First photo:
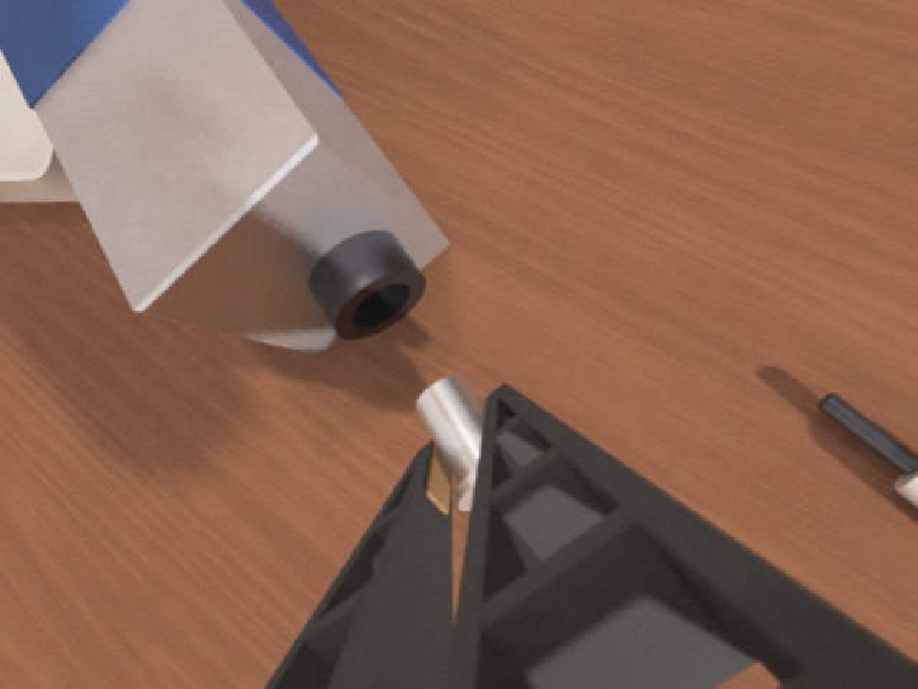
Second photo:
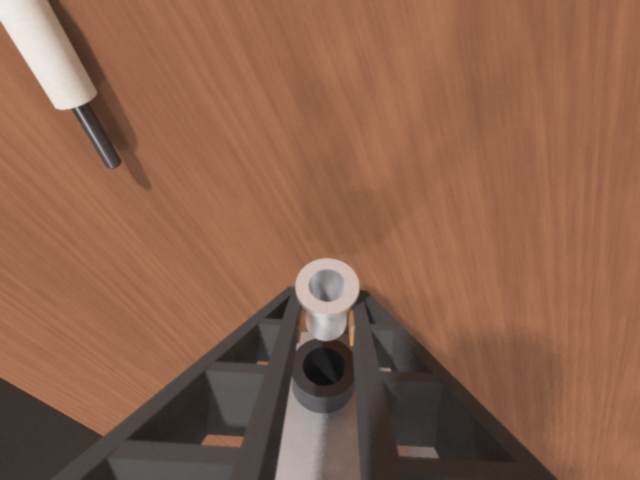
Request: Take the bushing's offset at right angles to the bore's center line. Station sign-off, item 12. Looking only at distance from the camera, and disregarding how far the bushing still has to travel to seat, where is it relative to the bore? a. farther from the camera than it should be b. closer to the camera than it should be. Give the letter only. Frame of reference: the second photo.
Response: a
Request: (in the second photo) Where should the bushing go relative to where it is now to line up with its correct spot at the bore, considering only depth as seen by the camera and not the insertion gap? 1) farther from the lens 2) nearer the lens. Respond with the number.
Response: 2
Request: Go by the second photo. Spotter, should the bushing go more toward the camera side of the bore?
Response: Yes
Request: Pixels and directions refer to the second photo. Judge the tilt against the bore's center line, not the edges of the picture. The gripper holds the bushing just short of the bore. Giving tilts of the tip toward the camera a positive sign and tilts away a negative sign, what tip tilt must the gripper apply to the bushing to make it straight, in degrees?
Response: +10°
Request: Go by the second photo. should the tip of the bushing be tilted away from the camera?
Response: no
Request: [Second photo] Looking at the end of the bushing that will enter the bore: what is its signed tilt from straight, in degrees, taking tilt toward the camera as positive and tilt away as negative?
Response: -10°
